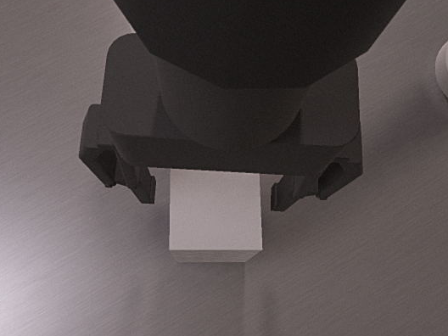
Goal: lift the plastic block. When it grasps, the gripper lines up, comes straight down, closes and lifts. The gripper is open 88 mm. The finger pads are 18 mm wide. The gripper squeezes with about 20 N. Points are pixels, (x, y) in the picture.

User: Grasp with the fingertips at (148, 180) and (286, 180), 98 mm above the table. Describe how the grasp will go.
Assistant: The fingers miss it, and close on air.
